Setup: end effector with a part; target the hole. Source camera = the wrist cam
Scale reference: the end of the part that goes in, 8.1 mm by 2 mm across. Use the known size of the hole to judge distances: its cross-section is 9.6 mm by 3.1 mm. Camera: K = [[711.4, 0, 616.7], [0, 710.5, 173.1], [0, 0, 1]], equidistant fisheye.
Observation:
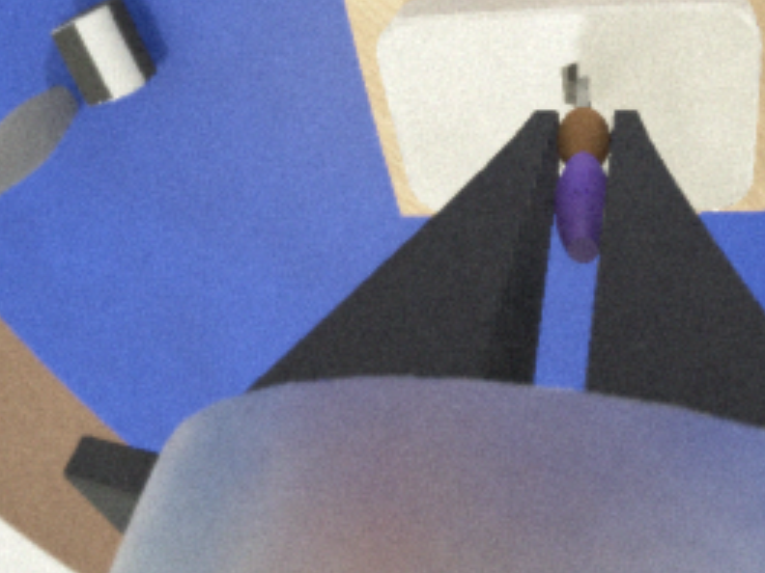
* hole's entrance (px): (570, 85)
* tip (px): (584, 89)
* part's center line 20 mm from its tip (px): (583, 159)
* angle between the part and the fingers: 6°
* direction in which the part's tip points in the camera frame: [-0.03, -0.64, 0.76]
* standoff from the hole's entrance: 0.4 mm
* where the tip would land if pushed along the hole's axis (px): (584, 88)
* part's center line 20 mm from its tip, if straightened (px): (574, 152)
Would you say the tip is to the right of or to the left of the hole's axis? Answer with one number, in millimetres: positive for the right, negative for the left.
2.5
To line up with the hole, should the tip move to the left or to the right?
left
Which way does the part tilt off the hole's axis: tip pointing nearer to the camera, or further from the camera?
nearer
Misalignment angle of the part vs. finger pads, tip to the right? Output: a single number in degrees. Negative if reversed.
-4
